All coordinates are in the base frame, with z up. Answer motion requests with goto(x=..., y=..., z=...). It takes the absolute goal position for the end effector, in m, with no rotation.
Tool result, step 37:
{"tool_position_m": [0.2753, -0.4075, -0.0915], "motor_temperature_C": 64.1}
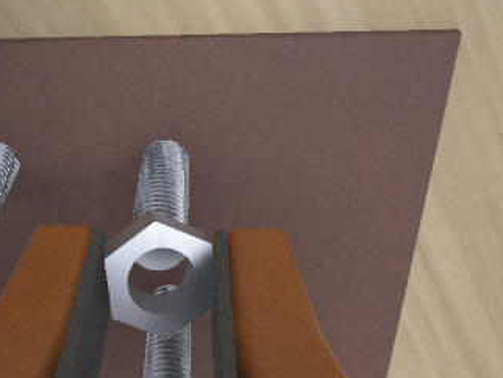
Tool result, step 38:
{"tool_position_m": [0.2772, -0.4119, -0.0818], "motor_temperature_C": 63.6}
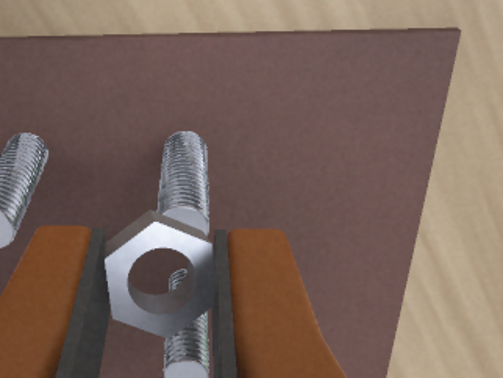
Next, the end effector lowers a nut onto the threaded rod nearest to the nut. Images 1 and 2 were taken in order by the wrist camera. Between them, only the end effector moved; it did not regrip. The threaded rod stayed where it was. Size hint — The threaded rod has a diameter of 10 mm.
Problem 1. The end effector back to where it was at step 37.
goto(x=0.2753, y=-0.4075, z=-0.0915)
